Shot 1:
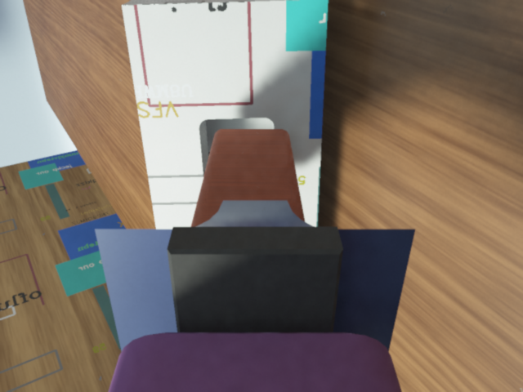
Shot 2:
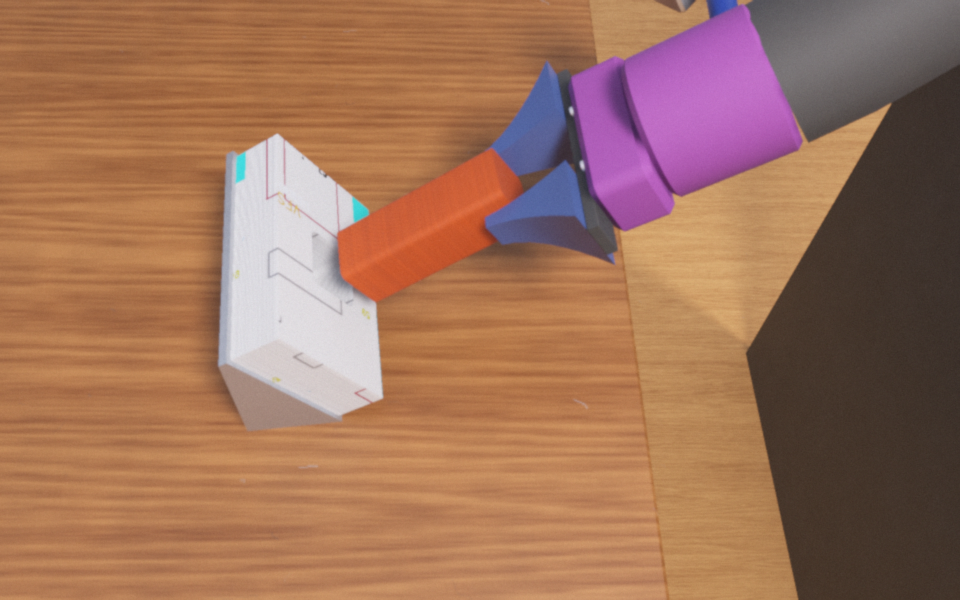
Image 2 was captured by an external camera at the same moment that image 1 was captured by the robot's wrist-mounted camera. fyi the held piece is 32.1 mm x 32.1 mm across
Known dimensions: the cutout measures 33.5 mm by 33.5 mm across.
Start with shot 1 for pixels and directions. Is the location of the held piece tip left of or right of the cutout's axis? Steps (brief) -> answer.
Tip at (251, 164), cutout at (237, 153)
Gap along the axis ≈ 11.2 mm
Pushed straight in, it lands at (252, 153)
Its miss has a component of 14.4 px right
Scale that way ≈ 2.18 px/mm
Offset = 14.4 / 2.18 = 6.6 mm
Final answer: Right

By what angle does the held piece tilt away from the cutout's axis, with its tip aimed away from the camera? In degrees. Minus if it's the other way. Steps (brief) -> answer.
If it were straight, the held piece would be seen about 25° from end-on
It's seen about 22° from end-on
Its tail end leans 25 - 22 = 3° closer to the camera, so its tip points farther from the camera
Final answer: +3
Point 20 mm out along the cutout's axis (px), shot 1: (236, 172)
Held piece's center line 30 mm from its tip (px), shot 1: (251, 193)
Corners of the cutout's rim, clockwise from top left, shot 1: (198, 119), (274, 117), (274, 185), (204, 186)
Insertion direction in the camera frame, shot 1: [0.00, -0.49, 0.87]
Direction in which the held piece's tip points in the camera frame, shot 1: [0.01, -0.45, 0.90]
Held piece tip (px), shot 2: (357, 267)
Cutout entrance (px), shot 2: (332, 269)
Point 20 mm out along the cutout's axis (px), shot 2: (363, 254)
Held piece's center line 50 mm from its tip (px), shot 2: (437, 225)
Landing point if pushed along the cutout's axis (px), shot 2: (340, 275)
